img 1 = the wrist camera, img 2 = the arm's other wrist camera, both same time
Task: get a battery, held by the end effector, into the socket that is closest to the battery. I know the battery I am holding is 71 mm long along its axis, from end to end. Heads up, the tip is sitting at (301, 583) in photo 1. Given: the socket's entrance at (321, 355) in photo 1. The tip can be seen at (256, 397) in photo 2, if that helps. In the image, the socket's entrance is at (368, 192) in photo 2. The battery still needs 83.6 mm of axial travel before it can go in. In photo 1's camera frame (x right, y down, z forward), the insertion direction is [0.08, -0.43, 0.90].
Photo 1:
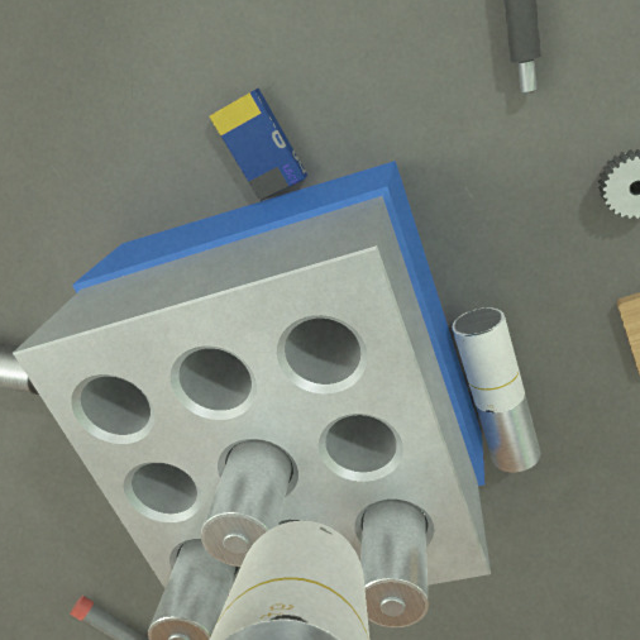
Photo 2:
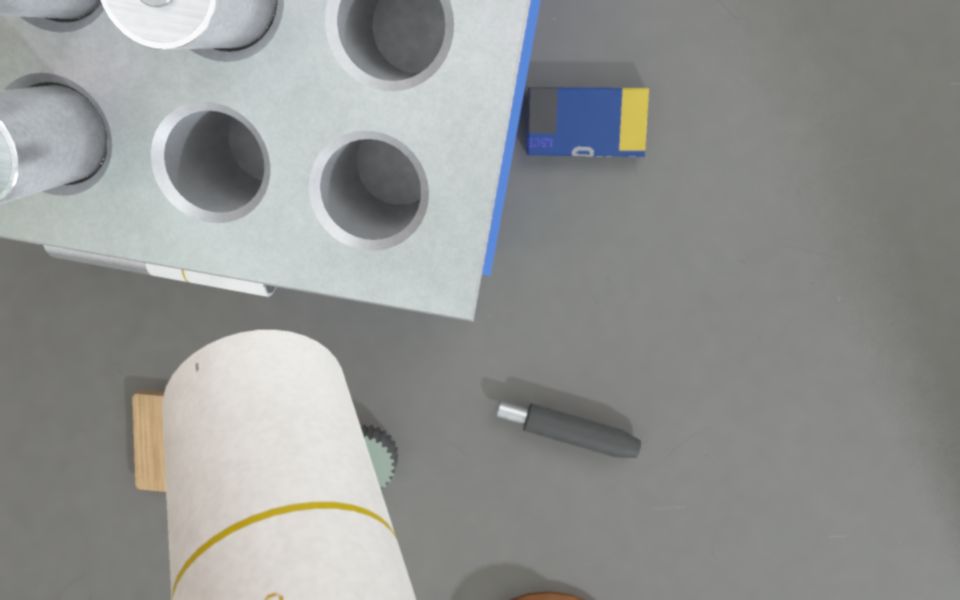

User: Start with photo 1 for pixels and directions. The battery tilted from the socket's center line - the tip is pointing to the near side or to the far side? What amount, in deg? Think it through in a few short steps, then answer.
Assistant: If it were straight, the battery would be seen about 51° from end-on
It's seen about 21° from end-on
Its rear end leans 51 - 21 = 30° to the near side, so its tip points to the far side
=> far side, 30°

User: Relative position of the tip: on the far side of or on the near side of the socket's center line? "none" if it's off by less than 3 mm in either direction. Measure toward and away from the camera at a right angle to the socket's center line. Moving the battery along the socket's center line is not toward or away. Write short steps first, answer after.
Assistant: Photo 1: tip at (301, 583), socket at (321, 355)
Photo 2: tip at (256, 397), socket at (368, 192)
Let g be the gap along the axis, d the offset away from photo 1's camera, and s the offset to the right in photo 1
s ≈ 5.3 mm
In photo 1 it looks 37.9 mm out along the axis: 0.53 g + 0.85 d - 0.02 s = 37.9
In photo 2 it looks 8.0 mm across the axis (down is positive): -0.99 d + 0.13 s = 8.0
Solving: g = 83.6 mm, d = -7.4 mm
=> near side

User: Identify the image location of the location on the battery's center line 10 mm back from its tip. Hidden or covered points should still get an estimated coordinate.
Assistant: (297, 609)

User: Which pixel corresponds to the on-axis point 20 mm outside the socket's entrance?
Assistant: (312, 395)

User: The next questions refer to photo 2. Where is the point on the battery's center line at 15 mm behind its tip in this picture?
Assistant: (274, 493)

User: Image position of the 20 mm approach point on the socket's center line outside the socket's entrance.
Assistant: (348, 211)

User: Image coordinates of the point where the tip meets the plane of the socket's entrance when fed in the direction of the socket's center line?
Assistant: (381, 231)

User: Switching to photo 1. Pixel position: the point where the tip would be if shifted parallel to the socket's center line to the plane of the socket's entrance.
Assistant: (344, 337)

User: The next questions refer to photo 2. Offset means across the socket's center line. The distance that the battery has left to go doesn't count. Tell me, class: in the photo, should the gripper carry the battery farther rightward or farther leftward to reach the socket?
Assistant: It should carry it farther leftward.

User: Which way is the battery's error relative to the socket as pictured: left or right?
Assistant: Right
